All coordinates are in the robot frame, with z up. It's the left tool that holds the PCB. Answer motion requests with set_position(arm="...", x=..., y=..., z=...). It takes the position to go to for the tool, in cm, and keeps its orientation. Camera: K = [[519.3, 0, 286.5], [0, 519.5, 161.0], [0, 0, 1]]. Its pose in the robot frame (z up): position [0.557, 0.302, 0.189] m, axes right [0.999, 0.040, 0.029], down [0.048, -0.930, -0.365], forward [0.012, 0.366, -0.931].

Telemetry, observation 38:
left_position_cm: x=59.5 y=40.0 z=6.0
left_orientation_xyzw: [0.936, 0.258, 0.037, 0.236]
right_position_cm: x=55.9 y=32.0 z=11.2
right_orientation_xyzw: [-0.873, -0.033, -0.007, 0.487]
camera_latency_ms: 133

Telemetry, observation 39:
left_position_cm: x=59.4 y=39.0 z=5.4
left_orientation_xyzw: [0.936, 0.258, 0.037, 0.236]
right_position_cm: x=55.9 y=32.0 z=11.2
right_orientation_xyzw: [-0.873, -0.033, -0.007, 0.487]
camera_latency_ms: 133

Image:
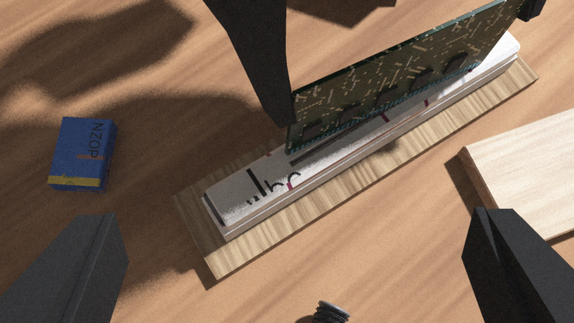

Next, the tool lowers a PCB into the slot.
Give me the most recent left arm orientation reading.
[0.936, 0.258, 0.037, 0.236]

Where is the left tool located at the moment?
x=59.4 y=39.0 z=5.4
